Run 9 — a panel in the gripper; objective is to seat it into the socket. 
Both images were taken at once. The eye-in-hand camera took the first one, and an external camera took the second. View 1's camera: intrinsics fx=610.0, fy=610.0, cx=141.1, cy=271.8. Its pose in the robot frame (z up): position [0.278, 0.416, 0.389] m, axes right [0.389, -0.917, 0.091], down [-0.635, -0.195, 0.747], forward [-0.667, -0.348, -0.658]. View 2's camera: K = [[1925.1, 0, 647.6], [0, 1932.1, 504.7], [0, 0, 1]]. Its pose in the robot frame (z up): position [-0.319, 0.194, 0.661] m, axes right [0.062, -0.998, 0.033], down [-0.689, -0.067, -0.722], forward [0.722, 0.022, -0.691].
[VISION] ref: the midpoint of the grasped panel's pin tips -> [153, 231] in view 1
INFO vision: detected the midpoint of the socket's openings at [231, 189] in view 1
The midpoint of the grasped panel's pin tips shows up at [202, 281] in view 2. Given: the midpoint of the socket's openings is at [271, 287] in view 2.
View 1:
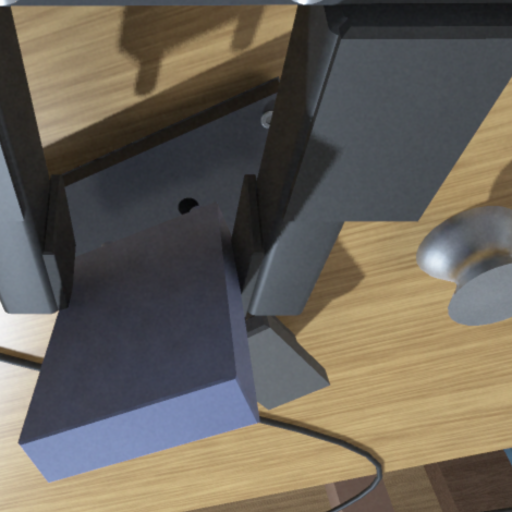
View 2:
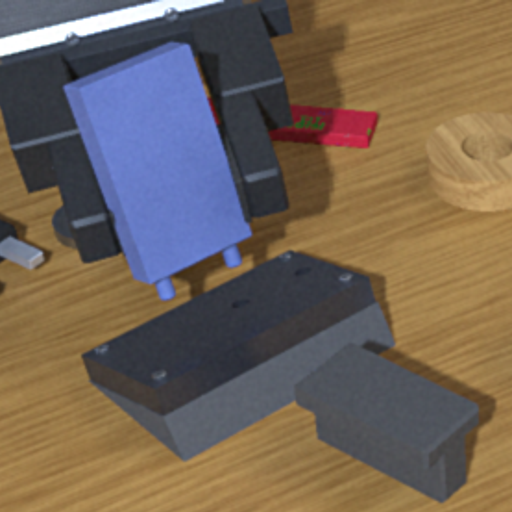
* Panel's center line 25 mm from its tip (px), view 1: [149, 280]
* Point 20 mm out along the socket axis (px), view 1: [238, 225]
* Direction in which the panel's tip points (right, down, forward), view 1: [0.06, -0.51, 0.86]
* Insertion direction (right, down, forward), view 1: [0.03, -0.56, 0.83]
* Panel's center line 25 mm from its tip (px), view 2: [177, 210]
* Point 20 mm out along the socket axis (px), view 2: [255, 232]
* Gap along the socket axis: 12 mm
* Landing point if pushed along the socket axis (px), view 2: [212, 313]
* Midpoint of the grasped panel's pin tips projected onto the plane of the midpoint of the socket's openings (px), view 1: [154, 210]
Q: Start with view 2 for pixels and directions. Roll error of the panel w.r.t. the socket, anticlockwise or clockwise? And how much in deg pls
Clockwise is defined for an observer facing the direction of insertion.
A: Clockwise, 1°
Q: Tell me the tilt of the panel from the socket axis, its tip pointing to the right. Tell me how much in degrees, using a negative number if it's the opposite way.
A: 1
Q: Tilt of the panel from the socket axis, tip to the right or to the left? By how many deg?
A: Right, 1°
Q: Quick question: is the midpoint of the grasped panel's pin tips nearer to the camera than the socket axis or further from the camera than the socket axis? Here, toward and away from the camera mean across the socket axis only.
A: Nearer
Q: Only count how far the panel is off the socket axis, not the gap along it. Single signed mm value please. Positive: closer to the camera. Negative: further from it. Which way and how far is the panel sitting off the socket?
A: 7
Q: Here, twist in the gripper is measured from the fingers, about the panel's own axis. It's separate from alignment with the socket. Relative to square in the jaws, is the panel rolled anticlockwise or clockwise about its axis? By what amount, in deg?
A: Anticlockwise, 25°
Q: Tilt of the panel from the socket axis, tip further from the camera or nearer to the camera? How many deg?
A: Nearer, 3°
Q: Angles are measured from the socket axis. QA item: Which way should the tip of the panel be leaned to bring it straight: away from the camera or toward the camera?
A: The tip should be leaned 3° away from the camera.
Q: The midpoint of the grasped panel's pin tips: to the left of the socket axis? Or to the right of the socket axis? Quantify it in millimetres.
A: Left, 21 mm
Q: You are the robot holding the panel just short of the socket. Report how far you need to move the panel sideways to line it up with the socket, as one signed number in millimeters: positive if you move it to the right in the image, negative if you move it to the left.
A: +21 mm
